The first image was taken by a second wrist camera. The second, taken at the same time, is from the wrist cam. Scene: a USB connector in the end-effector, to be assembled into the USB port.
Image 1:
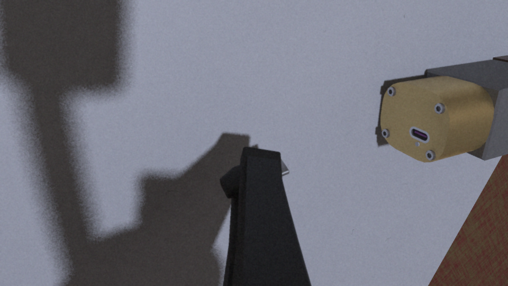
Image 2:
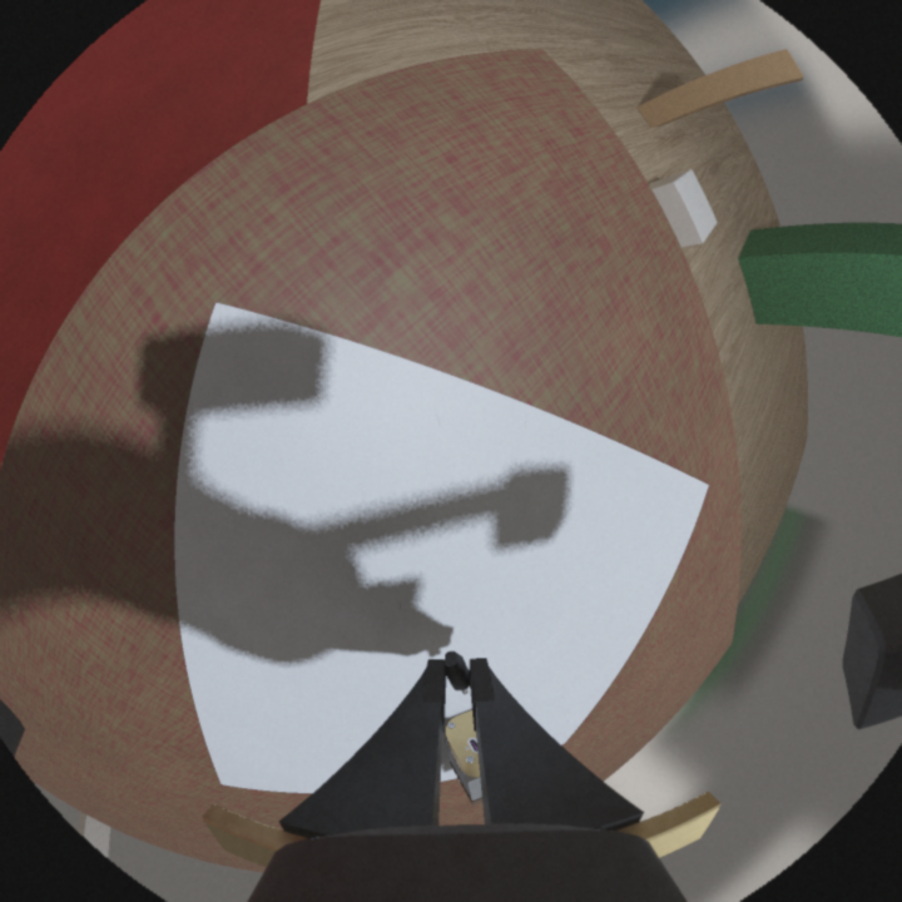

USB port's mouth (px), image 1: [419, 134]
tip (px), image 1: [284, 164]
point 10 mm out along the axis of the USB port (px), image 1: [401, 138]
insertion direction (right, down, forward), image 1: [0.91, -0.18, 0.37]
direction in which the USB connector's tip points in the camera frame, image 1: [0.90, -0.33, 0.28]
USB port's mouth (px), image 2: [474, 745]
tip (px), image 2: [465, 687]
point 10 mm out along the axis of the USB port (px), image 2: [473, 738]
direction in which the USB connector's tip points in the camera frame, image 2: [0.25, 0.92, 0.30]
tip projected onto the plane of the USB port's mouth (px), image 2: [473, 744]
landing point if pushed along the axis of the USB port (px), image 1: [417, 133]

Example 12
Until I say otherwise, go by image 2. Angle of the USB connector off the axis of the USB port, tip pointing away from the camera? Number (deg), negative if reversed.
2

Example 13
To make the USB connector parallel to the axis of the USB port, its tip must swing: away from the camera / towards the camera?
towards

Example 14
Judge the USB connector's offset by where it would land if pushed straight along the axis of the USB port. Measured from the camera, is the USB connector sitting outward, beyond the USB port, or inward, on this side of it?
Outward

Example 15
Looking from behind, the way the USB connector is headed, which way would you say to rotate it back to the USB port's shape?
Counterclockwise.

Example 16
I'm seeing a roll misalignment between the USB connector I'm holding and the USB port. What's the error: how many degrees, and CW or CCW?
22° CW
